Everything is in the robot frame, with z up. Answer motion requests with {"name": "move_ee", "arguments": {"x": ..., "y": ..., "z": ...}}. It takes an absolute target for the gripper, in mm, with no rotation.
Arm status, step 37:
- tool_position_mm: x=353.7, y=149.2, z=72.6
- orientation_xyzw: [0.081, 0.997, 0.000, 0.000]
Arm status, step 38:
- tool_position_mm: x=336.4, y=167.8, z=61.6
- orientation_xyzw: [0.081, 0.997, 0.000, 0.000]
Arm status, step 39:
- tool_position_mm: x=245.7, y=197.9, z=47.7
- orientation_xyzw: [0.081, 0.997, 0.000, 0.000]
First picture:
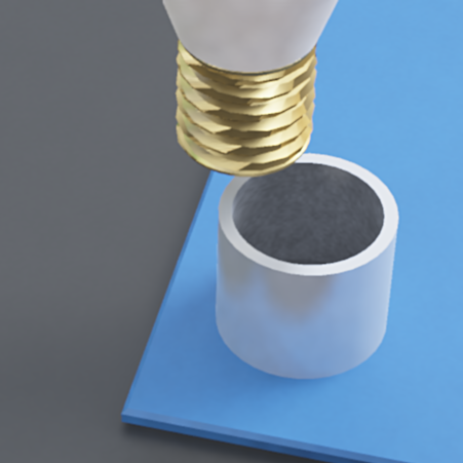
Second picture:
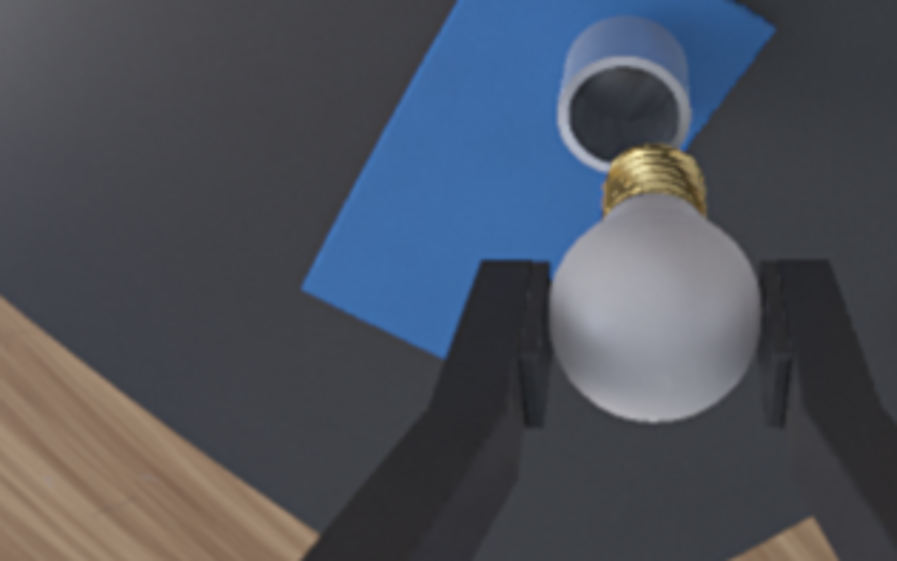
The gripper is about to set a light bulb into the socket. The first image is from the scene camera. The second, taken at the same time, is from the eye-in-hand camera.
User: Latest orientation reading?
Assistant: [0.081, 0.997, 0.000, 0.000]

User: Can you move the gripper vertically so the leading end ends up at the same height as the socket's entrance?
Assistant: {"name": "move_ee", "arguments": {"x": 245.7, "y": 197.9, "z": 43.0}}

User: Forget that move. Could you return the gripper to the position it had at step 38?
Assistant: {"name": "move_ee", "arguments": {"x": 336.4, "y": 167.8, "z": 61.6}}
